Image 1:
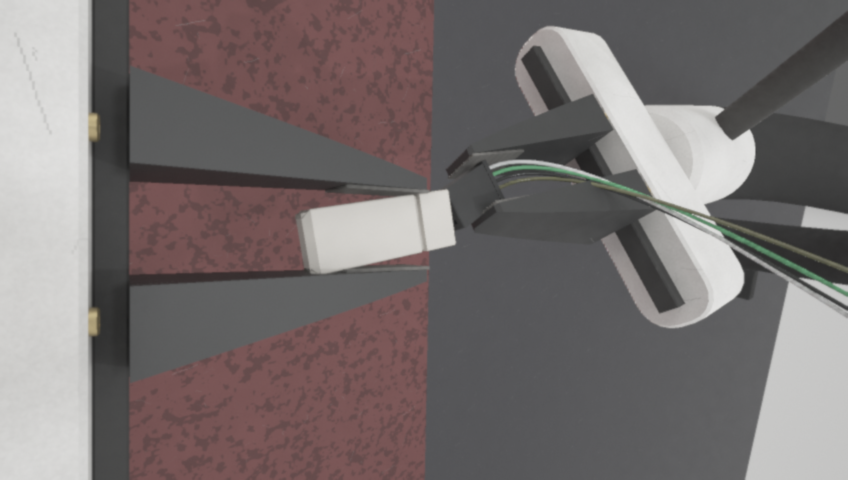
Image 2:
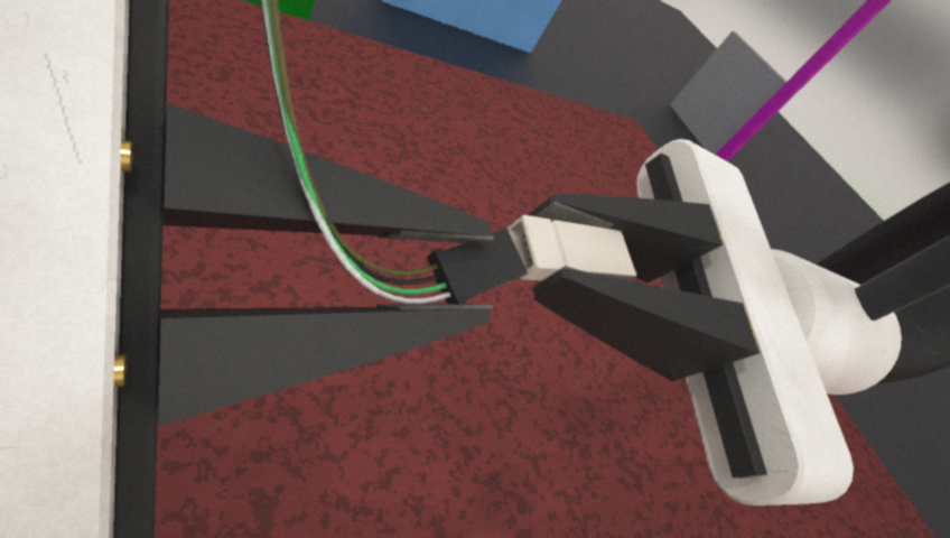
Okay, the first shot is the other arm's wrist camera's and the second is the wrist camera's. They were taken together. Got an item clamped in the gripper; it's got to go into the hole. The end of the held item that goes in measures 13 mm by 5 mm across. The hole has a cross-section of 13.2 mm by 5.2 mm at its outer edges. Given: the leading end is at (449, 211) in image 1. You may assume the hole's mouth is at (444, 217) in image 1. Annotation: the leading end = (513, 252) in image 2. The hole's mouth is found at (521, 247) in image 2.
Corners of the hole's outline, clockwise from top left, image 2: (509, 229), (521, 220), (533, 265), (521, 273)

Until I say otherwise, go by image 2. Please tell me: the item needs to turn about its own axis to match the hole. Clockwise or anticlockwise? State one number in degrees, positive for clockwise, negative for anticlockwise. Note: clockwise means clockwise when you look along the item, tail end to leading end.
-7

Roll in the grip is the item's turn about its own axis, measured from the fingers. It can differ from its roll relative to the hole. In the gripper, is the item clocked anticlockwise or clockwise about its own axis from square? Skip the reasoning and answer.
Anticlockwise
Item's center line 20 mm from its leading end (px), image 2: (451, 277)
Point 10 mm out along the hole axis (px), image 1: (471, 212)
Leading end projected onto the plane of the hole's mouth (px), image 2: (520, 253)

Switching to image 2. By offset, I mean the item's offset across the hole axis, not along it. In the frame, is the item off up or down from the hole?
down

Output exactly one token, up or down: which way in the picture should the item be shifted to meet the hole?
up

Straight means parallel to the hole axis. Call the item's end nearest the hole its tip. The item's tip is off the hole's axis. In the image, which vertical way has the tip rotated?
Up

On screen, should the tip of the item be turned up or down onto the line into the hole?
down
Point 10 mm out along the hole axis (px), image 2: (491, 243)
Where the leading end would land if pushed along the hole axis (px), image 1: (442, 212)
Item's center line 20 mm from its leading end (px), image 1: (484, 184)

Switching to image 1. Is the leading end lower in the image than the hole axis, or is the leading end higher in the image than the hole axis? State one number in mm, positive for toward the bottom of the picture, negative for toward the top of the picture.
-1.6

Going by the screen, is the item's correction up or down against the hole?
The correction is down on the screen.
